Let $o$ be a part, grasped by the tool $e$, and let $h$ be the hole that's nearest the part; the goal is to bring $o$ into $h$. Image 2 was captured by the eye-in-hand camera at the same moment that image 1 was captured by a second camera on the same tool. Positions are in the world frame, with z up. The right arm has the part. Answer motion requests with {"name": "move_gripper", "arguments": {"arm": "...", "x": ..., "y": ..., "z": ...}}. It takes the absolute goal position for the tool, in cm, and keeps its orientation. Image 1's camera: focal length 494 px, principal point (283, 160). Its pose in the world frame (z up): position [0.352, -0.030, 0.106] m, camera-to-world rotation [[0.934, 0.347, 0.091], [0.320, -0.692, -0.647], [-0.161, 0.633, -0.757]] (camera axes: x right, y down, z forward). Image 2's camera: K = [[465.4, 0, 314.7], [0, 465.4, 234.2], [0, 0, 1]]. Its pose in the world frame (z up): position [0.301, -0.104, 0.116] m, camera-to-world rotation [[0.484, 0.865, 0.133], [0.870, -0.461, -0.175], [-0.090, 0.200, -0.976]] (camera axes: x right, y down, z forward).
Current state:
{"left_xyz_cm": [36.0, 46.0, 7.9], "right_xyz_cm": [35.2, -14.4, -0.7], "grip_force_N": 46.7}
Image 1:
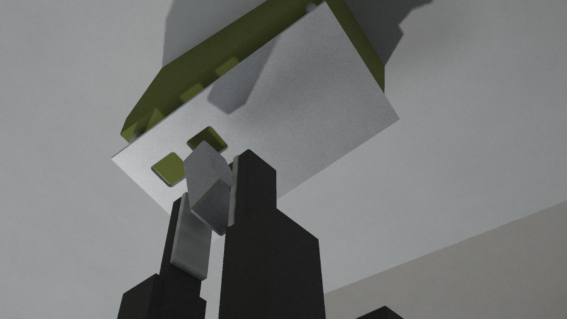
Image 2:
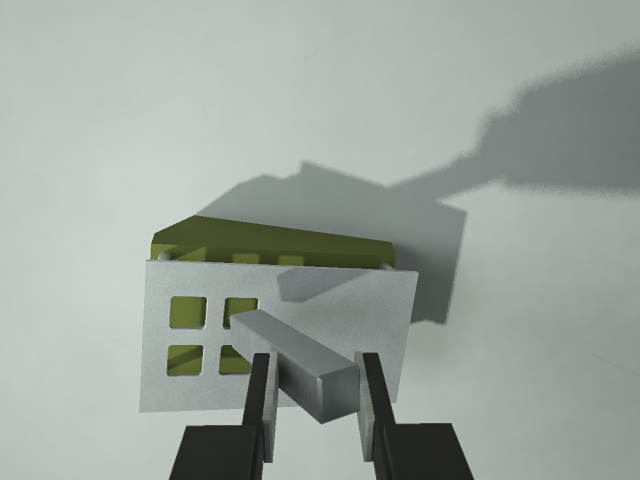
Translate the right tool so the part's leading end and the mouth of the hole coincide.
{"name": "move_gripper", "arguments": {"arm": "right", "x": 35.0, "y": -15.0, "z": -2.3}}
